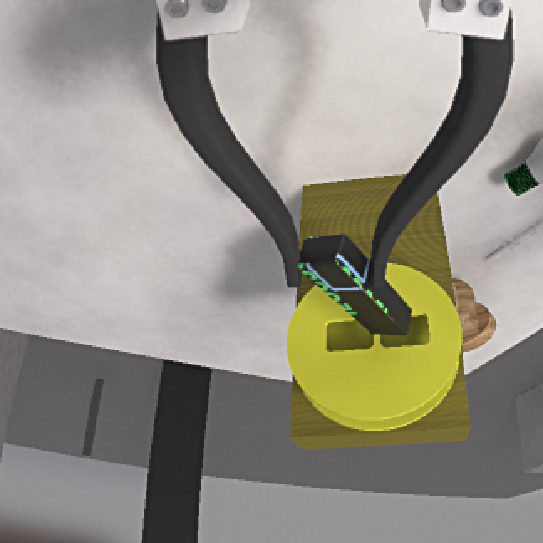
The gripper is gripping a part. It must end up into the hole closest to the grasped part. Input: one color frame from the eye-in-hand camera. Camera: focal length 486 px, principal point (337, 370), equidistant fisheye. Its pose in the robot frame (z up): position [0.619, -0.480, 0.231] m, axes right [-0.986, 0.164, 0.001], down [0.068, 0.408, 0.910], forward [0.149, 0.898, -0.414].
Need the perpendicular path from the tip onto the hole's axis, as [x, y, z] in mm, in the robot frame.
[-5.3, 0.0, 1.8]
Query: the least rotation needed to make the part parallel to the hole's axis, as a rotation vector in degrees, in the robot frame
[1, 0, -21]
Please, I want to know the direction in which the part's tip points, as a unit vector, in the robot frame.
[-0.35, 0.94, -0.02]
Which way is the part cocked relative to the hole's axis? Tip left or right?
right
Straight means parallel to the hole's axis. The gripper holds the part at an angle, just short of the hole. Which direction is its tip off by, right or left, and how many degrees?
Right, 21 degrees
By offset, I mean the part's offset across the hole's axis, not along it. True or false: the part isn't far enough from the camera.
False
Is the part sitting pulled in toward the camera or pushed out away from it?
Pushed out away from the camera, 2 mm.
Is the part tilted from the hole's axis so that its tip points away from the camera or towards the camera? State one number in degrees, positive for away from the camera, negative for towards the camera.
0
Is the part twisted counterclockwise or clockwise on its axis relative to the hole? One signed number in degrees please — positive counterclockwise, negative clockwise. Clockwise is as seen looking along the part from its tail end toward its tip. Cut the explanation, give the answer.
-16
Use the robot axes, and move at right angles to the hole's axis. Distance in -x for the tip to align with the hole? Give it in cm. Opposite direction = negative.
0.5
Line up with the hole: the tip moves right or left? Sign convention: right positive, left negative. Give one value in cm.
0.5
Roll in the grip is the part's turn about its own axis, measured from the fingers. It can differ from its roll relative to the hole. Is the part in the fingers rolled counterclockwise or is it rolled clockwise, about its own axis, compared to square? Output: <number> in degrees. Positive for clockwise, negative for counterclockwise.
16
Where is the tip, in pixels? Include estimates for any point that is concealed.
(392, 322)
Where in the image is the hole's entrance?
(404, 329)
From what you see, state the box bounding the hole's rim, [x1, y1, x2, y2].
[379, 312, 430, 347]
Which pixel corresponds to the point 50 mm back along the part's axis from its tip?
(337, 266)
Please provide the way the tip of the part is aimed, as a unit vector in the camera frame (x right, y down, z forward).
[0.50, 0.34, 0.79]
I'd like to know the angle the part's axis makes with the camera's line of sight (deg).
36°
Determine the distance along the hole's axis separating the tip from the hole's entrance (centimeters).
0.4 cm
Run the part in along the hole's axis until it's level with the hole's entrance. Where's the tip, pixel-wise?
(392, 327)
